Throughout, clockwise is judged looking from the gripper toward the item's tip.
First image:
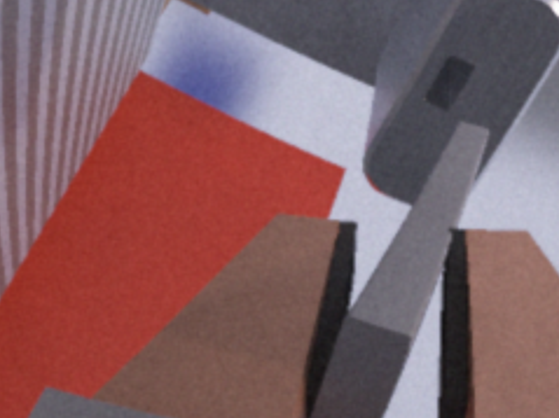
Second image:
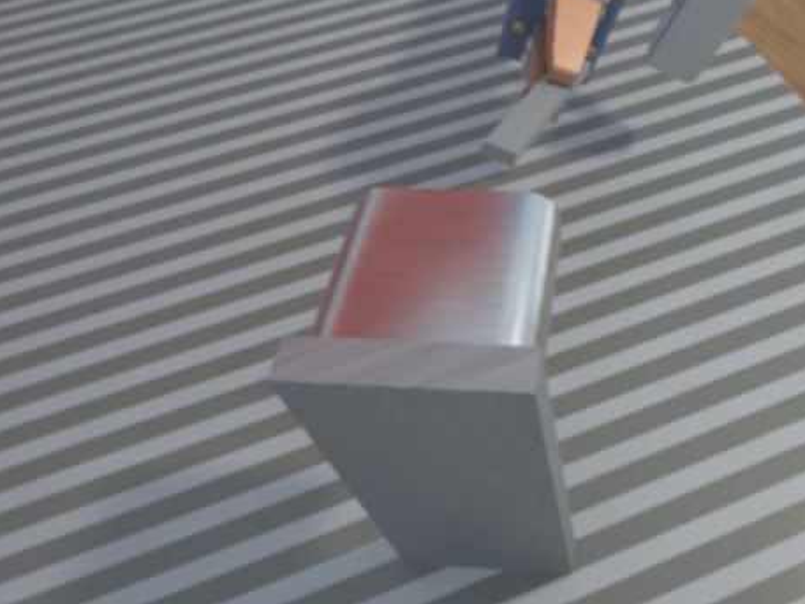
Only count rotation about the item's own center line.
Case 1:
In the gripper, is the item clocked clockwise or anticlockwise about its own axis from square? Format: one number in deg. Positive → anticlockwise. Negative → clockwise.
-11
